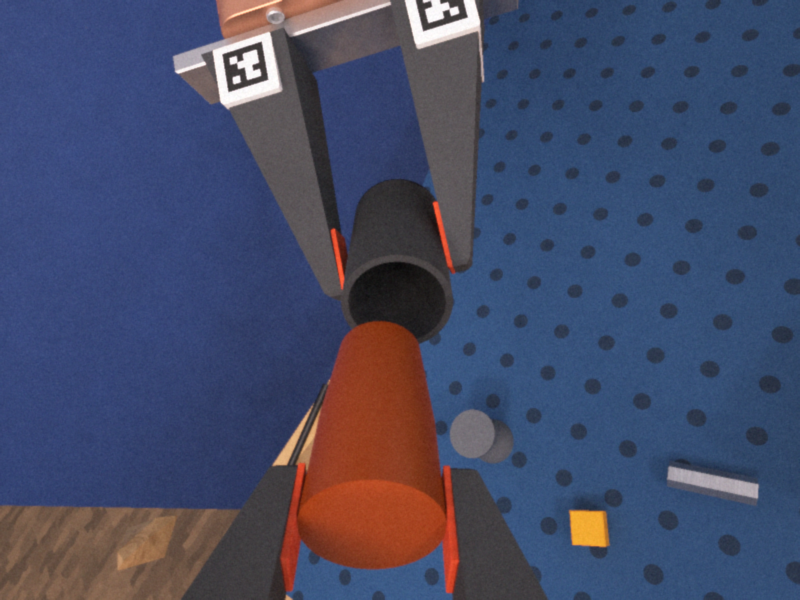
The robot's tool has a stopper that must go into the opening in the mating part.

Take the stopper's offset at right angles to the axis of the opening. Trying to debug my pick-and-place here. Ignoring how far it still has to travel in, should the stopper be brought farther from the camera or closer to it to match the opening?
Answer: Closer
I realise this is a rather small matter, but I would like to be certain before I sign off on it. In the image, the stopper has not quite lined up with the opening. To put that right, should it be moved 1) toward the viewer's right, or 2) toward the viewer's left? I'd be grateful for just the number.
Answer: 1
